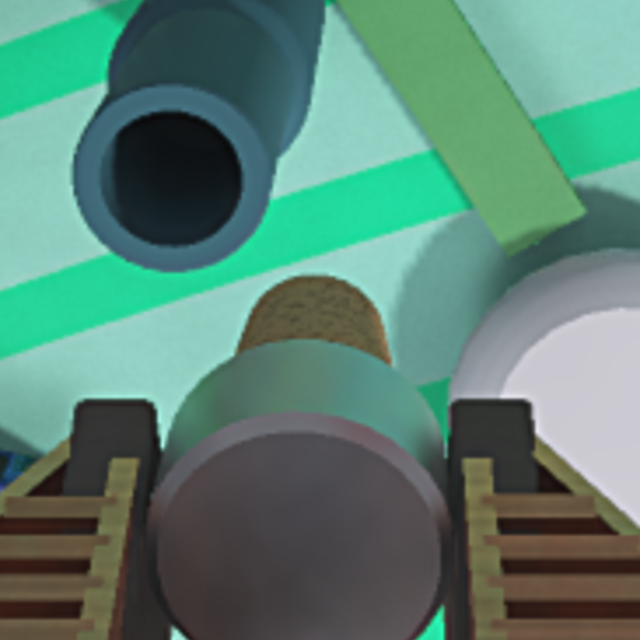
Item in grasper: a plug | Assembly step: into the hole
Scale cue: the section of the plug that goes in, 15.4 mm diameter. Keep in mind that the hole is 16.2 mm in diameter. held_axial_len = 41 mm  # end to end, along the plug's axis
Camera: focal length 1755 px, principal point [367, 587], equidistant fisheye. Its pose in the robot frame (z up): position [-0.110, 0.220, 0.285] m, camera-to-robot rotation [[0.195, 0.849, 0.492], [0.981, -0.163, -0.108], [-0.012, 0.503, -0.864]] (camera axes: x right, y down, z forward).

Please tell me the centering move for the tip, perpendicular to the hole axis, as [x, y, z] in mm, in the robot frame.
[-5.4, -17.0, 0.0]

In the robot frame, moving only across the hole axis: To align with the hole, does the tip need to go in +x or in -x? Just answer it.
-x

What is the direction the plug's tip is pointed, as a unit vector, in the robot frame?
[0.01, -0.01, -1.00]

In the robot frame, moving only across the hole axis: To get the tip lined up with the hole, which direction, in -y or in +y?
-y

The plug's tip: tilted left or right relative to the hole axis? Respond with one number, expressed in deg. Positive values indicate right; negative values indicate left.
0

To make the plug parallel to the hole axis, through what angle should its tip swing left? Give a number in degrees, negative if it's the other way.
0

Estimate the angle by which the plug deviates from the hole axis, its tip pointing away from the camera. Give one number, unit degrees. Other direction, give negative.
+1
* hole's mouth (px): [171, 179]
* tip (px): [314, 340]
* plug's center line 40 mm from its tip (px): [299, 554]
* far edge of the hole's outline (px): [156, 245]
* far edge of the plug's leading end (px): [297, 403]
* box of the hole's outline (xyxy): [100, 110, 242, 247]
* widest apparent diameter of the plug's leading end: 142 px
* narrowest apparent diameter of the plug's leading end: 131 px
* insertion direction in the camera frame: [0.01, -0.50, 0.86]
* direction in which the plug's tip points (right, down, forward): [0.00, -0.49, 0.87]
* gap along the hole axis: 43 mm
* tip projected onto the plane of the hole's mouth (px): [329, 195]
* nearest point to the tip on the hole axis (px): [116, 320]
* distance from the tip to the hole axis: 18 mm
